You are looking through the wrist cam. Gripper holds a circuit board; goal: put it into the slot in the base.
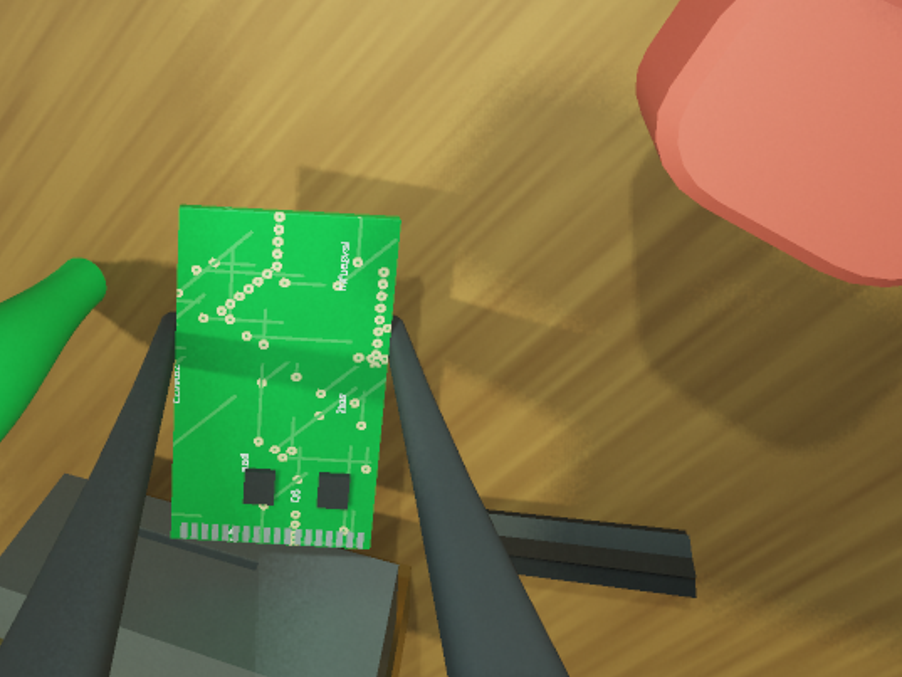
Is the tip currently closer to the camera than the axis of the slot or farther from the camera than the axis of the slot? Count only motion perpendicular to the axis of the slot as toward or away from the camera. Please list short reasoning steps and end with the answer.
Tip at [270, 541], slot at [168, 540]
Gap along the axis ≈ 7.8 mm
Pushed straight in, it lands at [270, 574]
Its miss has a component of 42.2 px closer to the camera
Scale that way ≈ 4.31 px/mm
Offset = 42.2 / 4.31 = 9.8 mm
Answer: closer
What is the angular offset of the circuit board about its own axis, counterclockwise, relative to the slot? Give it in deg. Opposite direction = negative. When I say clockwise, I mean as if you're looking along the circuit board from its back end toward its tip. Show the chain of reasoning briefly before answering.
Across its tip, its midline runs from [171, 535] to [368, 546]
Matched to the slot, that would run from [180, 511] to [367, 572]
So it's rolled about 17° counterclockwise
Answer: 17
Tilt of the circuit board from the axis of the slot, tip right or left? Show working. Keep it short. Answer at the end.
Tip at [270, 541]
50 mm back along its center line: [284, 311]
If it were straight, that would be at [268, 309]
The difference has a component of 15.0 px right
At about 5.54 px/mm, that's 15.0 / 5.54 = 2.7 mm
Its back end leans asin(2.7 / 50) = 3° that way, so its tip points left
Answer: left
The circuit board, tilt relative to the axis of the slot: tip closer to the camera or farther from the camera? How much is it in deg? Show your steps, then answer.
Tip at [270, 541]
50 mm back along its center line: [284, 311]
If it were straight, that would be at [268, 309]
The difference has a component of 1.7 px closer to the camera
At about 3.15 px/mm, that's 1.7 / 3.15 = 0.5 mm
Its back end leans asin(0.5 / 50) = 1° that way, so its tip points farther from the camera
Answer: farther, 1°
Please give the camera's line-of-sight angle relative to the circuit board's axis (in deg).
44°
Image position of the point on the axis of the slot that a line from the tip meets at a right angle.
[166, 508]
